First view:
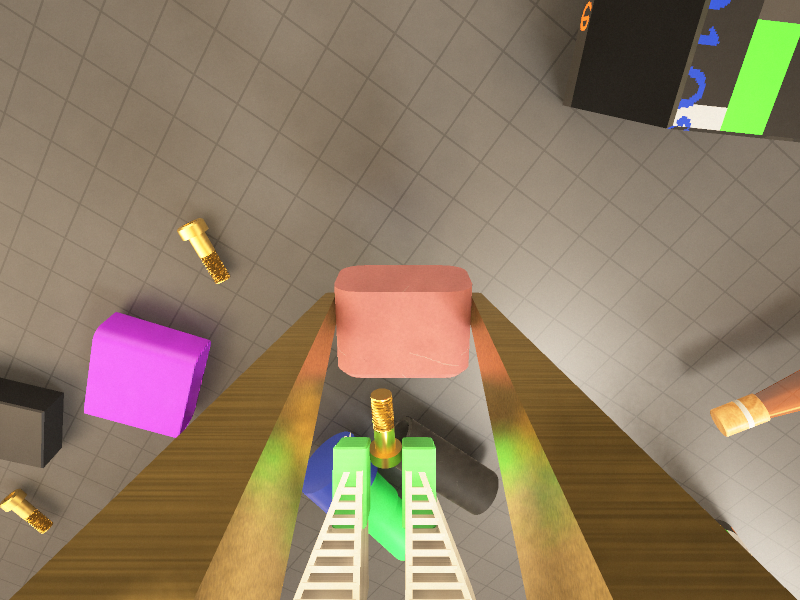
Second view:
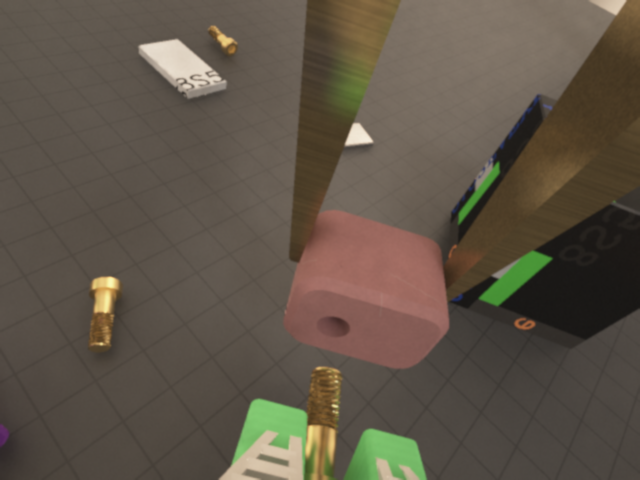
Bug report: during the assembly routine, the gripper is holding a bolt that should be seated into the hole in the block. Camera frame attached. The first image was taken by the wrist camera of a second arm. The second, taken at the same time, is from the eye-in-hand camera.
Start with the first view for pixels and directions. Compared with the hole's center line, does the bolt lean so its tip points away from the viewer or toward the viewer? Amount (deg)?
Toward, 5°
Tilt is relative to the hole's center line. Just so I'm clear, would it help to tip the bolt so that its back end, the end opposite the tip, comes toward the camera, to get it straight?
Yes
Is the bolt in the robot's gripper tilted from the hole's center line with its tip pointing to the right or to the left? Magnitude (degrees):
Left, 3°
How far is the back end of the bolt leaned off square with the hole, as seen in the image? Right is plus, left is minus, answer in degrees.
3°
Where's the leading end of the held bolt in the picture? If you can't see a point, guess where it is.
(381, 394)
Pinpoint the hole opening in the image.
(380, 358)
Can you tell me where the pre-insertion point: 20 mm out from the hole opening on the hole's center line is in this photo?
(381, 424)
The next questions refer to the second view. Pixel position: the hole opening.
(333, 327)
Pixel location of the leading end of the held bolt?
(326, 373)
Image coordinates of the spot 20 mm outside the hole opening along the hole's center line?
(319, 423)
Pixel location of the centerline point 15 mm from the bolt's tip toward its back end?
(317, 460)
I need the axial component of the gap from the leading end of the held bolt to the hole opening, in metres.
0.0105 m
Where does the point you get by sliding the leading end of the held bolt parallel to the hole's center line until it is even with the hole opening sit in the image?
(333, 327)
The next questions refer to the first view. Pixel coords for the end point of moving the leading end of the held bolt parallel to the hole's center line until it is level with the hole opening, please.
(380, 358)
